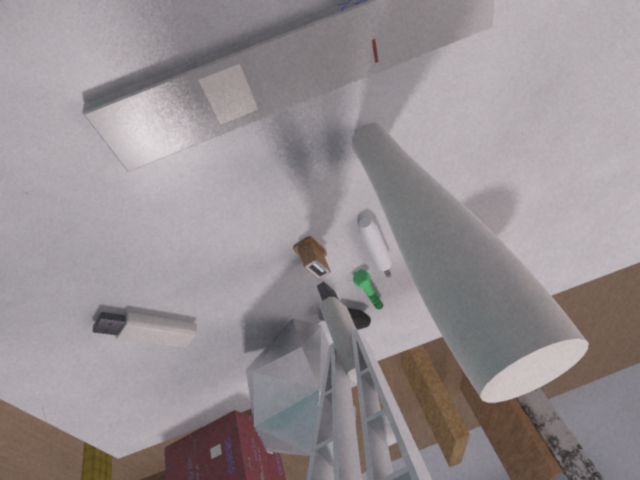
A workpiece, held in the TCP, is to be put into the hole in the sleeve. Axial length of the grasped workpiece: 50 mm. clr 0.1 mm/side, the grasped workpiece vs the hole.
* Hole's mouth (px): (317, 269)
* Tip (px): (326, 288)
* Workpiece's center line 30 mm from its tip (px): (345, 336)
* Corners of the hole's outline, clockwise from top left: (308, 266), (315, 262), (327, 272), (320, 277)
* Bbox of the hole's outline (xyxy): [308, 262, 327, 277]
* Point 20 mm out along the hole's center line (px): (329, 299)
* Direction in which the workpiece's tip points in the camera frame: [-0.28, -0.64, 0.72]
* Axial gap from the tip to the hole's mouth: 12 mm
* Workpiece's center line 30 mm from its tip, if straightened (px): (346, 338)
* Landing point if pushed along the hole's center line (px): (318, 270)
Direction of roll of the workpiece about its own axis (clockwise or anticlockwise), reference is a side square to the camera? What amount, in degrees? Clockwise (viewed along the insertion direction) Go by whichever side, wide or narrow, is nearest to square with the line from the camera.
Anticlockwise, 18°
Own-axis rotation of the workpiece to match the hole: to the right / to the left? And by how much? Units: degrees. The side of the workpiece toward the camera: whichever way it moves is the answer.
0°
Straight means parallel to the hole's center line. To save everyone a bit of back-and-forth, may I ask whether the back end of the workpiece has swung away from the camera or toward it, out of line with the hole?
Toward
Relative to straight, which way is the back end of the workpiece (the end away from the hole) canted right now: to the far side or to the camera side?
Camera side
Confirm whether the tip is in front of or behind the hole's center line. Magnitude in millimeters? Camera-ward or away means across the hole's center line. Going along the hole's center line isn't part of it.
Behind, 1 mm
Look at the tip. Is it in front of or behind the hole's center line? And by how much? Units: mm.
Behind, 1 mm
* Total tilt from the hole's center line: 4°
